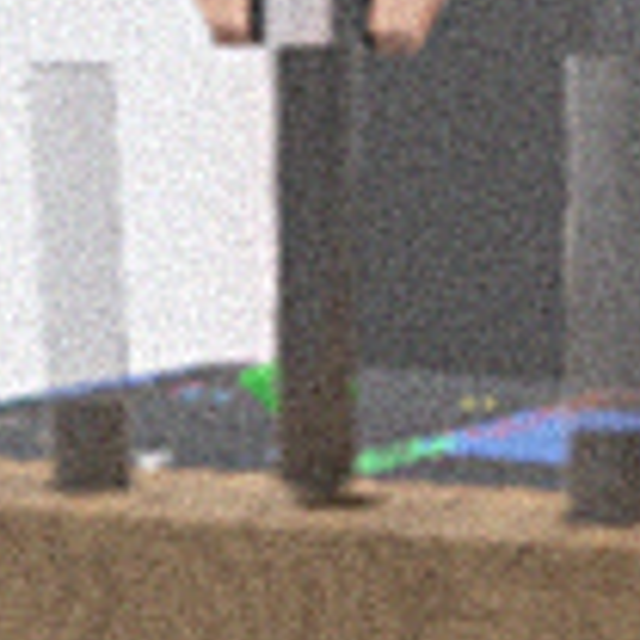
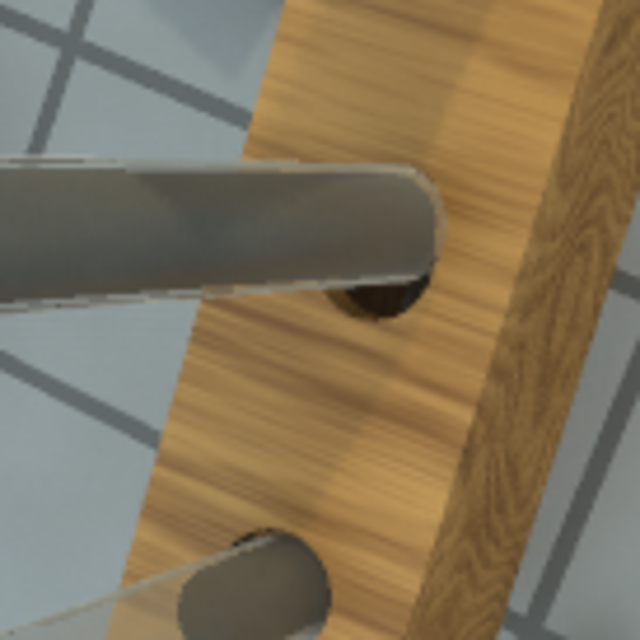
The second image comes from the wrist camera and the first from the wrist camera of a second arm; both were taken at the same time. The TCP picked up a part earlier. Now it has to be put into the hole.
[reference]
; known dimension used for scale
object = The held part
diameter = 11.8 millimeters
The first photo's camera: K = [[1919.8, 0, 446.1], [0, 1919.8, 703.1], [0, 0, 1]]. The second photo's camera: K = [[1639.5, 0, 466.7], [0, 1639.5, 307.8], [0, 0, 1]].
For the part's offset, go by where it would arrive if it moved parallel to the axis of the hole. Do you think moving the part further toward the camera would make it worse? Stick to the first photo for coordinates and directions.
No
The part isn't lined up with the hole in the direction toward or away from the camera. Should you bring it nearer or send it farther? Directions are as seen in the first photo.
Nearer
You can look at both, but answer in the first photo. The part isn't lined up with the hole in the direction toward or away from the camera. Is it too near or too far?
Too far
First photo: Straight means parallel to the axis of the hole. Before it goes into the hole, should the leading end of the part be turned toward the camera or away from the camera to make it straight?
toward
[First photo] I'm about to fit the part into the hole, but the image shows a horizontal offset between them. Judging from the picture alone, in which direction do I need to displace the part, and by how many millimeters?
Right, 3.0 mm.
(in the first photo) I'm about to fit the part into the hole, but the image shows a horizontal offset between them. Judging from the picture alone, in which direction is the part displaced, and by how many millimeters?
Left, 3.0 mm.
